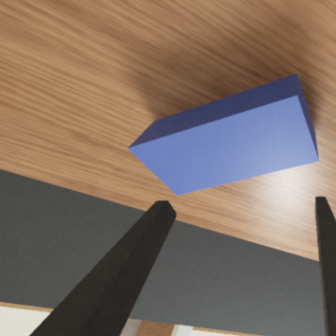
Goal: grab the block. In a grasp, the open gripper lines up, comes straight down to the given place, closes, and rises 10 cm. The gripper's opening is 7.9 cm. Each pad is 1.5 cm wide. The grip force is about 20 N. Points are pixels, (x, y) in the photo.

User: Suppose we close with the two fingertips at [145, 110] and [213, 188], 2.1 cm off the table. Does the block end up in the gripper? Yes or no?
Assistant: Yes
